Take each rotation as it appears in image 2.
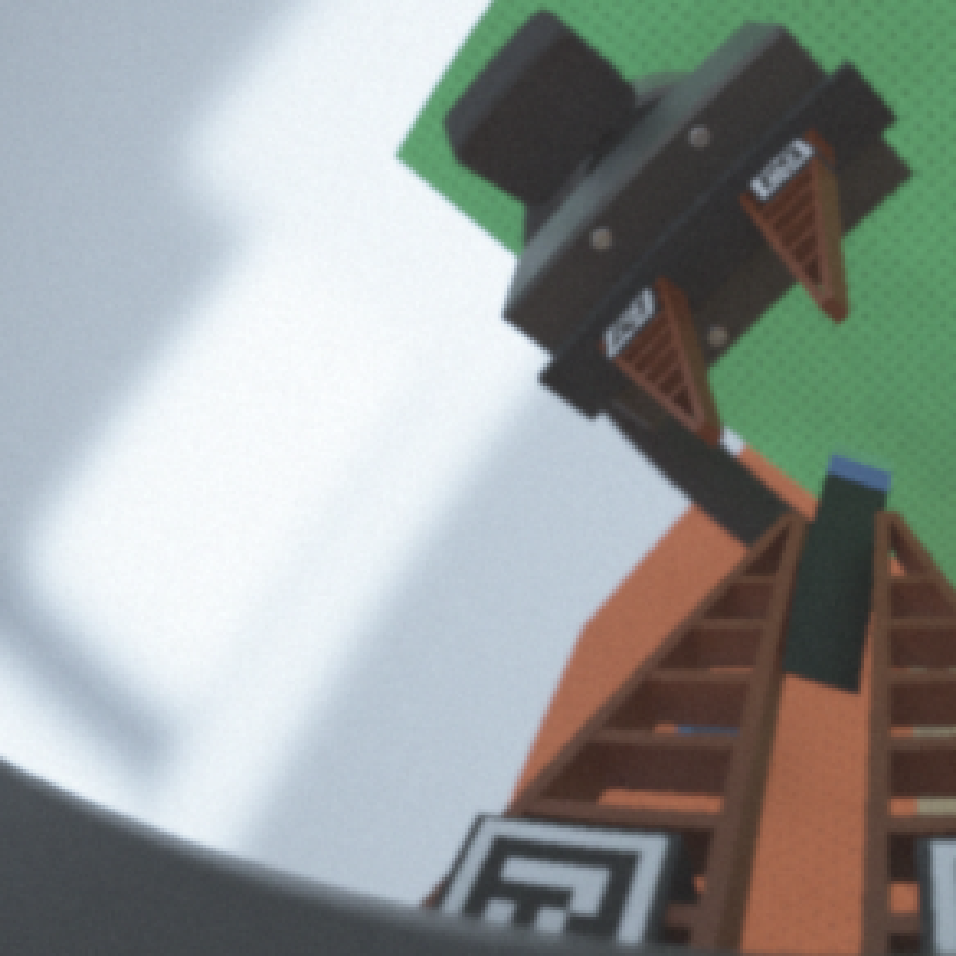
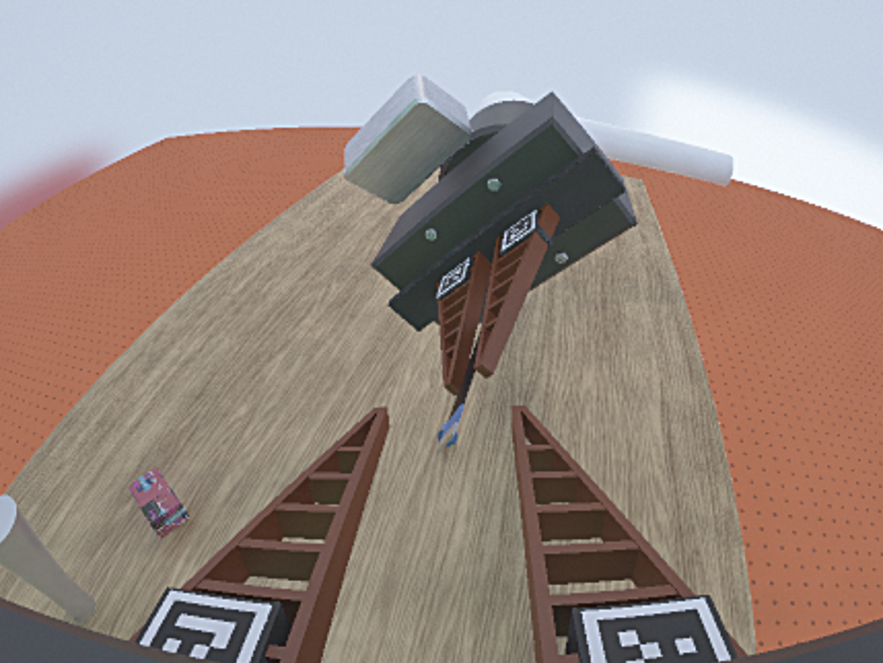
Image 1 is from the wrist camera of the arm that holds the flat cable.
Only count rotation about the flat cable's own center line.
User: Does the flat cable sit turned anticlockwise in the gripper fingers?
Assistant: Yes
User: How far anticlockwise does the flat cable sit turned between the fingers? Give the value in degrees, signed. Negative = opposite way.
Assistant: 20
